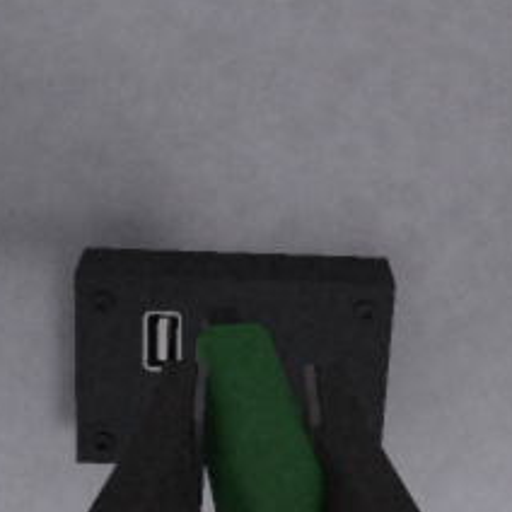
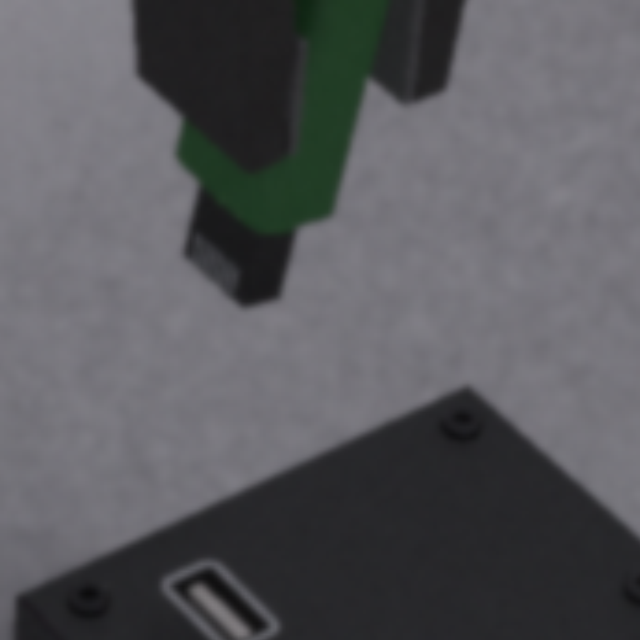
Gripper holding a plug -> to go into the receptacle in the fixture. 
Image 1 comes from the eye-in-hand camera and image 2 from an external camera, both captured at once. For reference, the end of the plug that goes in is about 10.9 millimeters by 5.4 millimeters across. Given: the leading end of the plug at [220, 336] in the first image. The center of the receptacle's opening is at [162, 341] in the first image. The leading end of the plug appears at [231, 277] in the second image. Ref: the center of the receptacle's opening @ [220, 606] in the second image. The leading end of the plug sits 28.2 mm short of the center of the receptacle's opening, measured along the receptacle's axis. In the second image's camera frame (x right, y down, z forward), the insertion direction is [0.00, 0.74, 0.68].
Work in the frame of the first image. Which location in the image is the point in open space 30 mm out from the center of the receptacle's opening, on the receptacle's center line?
[146, 429]

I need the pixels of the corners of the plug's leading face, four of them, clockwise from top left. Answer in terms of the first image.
[204, 306], [238, 305], [236, 365], [203, 367]

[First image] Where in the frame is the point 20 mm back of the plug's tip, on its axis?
[240, 403]

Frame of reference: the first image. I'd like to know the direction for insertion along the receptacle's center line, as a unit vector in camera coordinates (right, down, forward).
[-0.02, -0.28, 0.96]

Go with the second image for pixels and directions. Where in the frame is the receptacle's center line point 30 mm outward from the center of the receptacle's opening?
[238, 394]

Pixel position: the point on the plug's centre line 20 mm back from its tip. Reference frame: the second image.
[269, 117]

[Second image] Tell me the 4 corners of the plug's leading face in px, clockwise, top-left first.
[179, 254], [220, 243], [283, 300], [242, 312]

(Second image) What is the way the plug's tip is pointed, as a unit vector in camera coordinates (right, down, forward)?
[-0.14, 0.79, 0.60]

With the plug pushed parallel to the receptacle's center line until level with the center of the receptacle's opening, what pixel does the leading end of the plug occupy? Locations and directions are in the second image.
[214, 475]

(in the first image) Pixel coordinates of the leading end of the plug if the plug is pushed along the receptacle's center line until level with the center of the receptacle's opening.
[224, 264]

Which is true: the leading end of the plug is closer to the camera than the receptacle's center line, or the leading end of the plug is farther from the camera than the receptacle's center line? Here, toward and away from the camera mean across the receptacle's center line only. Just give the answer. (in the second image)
farther

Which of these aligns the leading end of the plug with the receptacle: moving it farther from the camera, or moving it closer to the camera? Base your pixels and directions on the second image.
closer

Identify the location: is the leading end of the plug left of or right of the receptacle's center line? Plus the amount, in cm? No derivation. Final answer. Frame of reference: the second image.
0.18 cm left

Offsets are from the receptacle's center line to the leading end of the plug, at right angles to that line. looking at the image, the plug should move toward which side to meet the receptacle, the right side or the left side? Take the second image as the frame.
the right side

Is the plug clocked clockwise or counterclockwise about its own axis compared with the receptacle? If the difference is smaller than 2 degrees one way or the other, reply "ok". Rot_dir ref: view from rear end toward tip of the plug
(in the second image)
ok

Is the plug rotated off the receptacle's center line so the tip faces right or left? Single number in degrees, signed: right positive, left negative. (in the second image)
-7

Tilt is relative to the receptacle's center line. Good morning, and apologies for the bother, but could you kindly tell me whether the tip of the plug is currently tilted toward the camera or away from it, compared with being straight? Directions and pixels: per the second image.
Toward
